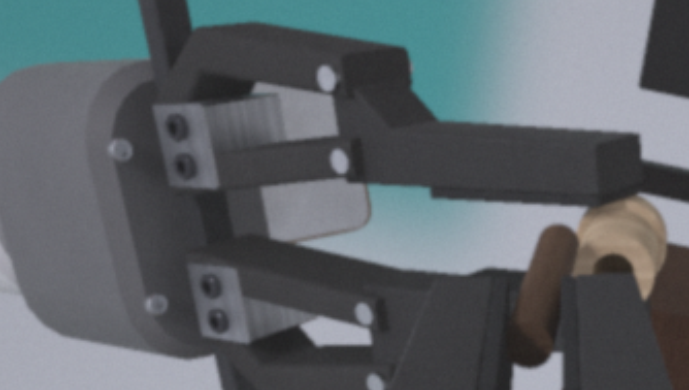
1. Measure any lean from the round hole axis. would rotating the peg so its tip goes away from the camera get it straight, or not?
yes

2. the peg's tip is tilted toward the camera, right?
yes

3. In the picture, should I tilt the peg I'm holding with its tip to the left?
No

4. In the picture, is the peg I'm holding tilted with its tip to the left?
Yes

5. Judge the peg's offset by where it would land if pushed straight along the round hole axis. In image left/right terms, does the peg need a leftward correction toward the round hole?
No

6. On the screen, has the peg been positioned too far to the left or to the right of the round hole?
It has been positioned too far to the left.

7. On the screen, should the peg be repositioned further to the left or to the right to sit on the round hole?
It should be repositioned further to the right.

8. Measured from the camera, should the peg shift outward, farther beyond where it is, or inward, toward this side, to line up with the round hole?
Outward
